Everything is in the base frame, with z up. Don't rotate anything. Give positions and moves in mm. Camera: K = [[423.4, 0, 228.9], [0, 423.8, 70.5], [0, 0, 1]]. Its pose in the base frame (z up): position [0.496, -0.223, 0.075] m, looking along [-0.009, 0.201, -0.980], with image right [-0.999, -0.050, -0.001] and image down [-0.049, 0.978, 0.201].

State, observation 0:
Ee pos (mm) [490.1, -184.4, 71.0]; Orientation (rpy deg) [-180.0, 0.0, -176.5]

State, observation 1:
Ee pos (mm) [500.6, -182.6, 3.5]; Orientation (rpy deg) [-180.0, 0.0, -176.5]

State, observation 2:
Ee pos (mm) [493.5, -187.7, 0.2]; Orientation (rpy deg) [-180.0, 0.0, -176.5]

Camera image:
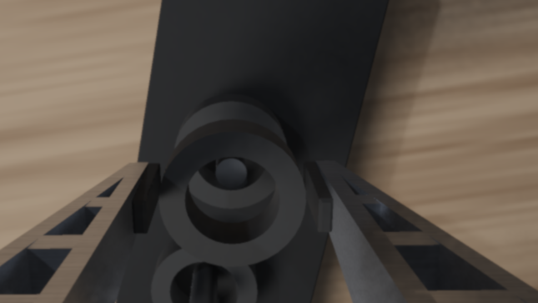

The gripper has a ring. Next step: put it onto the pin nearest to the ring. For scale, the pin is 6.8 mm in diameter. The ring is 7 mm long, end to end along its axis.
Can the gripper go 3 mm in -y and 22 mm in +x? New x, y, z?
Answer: [515.5, -190.7, 0.2]

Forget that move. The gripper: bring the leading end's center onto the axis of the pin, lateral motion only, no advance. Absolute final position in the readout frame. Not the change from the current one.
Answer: [493.6, -186.8, 0.2]

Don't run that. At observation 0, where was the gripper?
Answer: [490.1, -184.4, 71.0]
